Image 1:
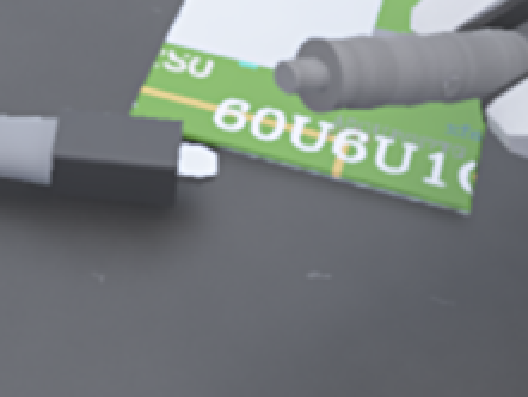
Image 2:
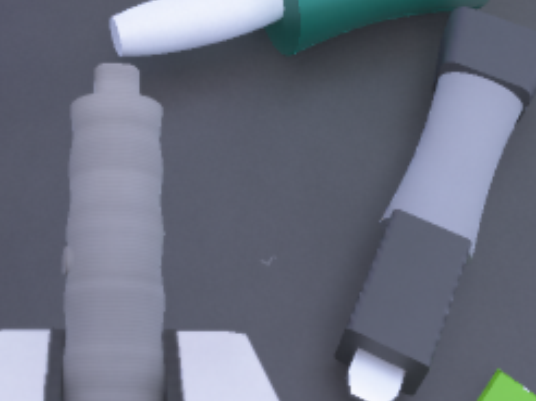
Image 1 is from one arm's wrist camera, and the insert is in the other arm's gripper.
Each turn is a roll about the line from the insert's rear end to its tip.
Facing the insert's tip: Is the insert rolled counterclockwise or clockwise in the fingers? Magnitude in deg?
counterclockwise, 12°

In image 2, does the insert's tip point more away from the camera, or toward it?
away
